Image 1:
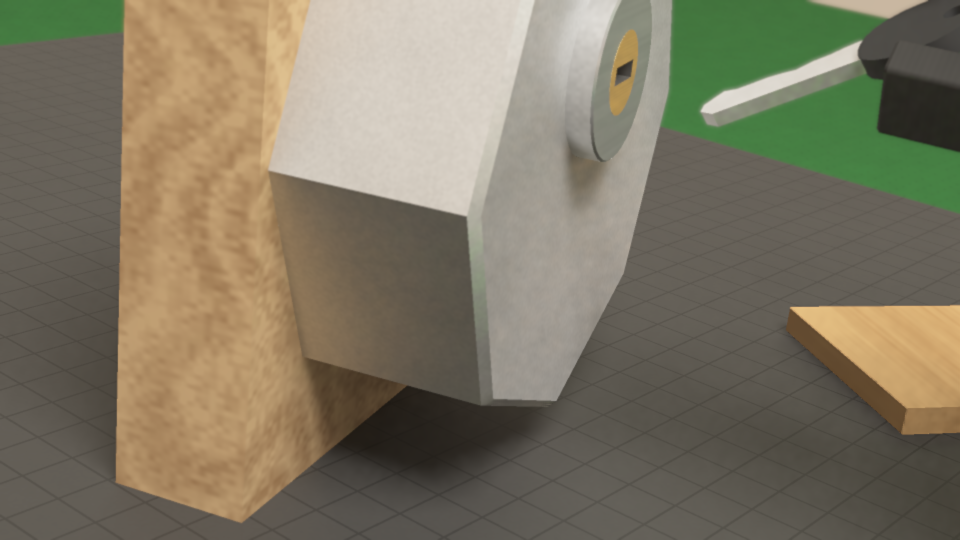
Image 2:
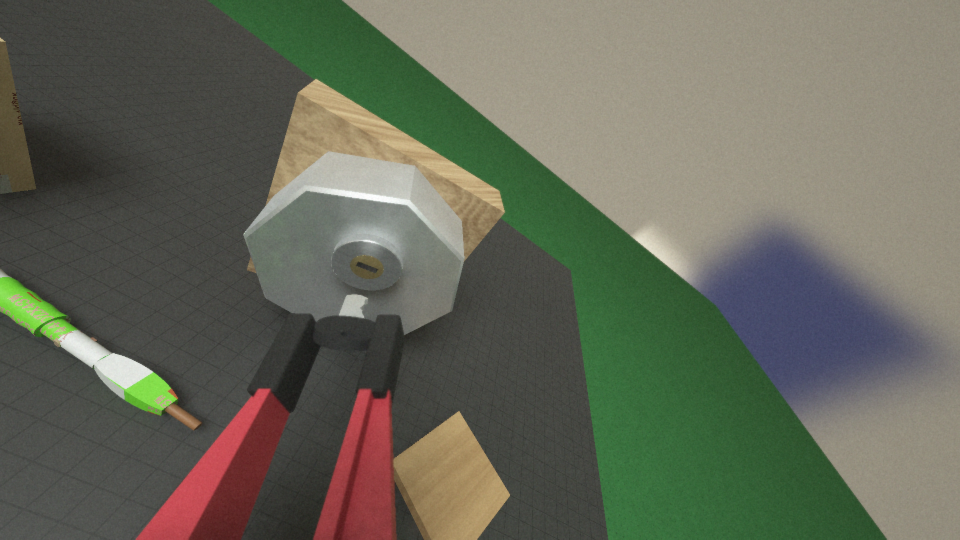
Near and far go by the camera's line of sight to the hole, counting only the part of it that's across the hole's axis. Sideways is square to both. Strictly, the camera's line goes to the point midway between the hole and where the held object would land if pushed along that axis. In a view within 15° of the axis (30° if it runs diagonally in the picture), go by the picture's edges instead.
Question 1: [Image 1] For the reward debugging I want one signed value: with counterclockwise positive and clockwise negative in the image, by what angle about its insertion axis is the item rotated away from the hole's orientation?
15°
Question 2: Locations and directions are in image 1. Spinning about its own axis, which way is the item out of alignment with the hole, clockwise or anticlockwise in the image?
It's out anticlockwise.
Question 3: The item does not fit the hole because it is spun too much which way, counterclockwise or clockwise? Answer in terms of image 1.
counterclockwise
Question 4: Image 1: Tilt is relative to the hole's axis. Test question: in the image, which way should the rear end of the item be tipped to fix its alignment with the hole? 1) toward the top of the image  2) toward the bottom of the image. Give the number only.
2
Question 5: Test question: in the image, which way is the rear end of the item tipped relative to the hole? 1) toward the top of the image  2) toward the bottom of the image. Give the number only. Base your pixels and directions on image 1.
1
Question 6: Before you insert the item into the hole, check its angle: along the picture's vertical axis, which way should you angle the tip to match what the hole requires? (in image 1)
Up
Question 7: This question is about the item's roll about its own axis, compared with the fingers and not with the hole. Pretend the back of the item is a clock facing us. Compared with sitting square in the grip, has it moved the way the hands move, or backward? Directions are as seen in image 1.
It has moved the way the hands move, 12°.
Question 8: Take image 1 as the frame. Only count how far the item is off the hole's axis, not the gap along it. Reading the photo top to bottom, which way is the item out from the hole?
Toward the bottom
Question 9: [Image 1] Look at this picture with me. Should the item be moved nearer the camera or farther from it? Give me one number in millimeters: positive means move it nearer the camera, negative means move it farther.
+1 mm
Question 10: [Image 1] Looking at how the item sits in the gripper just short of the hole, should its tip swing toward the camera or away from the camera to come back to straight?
Its tip should swing 14° toward the camera.
